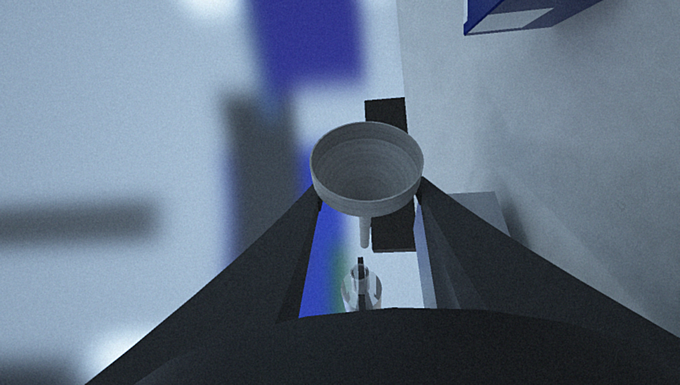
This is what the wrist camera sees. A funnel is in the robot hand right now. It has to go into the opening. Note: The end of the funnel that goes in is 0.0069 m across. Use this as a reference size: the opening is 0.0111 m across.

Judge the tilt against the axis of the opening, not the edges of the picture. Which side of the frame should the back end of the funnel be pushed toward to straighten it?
Left
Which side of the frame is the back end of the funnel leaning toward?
Right
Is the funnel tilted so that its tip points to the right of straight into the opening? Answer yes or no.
no
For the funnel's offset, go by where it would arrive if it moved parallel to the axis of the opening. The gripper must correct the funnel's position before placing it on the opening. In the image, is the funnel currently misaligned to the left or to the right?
To the right
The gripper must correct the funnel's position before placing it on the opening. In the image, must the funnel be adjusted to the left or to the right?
To the left
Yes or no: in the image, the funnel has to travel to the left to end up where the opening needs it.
Yes
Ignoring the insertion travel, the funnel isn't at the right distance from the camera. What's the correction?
Bring it closer to the camera.
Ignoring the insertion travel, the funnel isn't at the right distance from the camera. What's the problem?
It's too far from the camera.
